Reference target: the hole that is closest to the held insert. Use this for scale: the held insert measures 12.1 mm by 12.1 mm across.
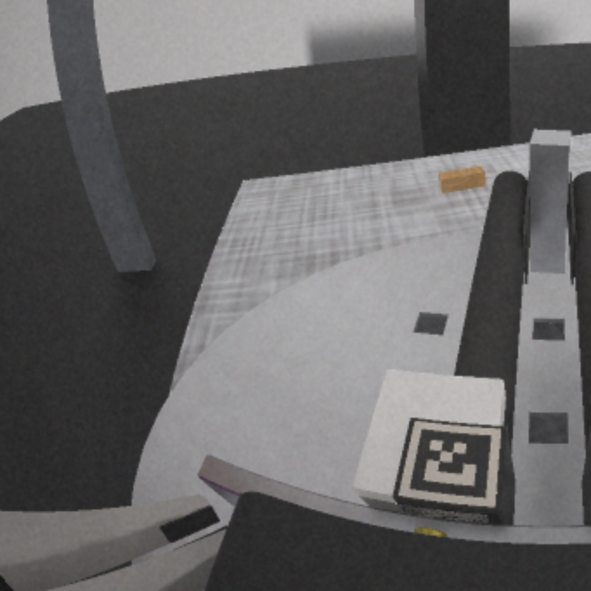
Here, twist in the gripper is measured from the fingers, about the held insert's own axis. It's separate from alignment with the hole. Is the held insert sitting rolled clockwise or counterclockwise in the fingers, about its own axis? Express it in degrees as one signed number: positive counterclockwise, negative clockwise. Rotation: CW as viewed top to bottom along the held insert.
-5
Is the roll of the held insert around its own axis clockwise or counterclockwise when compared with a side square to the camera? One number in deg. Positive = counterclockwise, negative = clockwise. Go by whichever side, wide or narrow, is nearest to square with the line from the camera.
-4
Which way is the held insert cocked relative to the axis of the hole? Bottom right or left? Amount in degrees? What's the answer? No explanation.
0 degrees
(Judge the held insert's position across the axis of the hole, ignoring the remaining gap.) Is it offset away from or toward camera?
Away
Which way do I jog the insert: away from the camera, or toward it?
toward
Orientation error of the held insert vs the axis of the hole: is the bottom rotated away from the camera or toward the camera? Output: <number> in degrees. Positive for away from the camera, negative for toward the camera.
1
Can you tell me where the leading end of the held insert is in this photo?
(549, 262)
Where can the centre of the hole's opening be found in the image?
(548, 328)
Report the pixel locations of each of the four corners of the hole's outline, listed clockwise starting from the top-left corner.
(533, 318), (564, 318), (564, 339), (532, 339)
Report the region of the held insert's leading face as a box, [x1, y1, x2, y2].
[530, 252, 566, 274]
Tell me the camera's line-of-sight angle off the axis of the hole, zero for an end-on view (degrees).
45
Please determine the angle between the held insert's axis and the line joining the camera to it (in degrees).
52
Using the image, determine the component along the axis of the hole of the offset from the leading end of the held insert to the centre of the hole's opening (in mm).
30.3
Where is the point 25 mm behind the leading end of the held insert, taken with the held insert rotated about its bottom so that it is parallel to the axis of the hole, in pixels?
(549, 204)
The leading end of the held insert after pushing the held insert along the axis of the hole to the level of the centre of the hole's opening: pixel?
(548, 320)
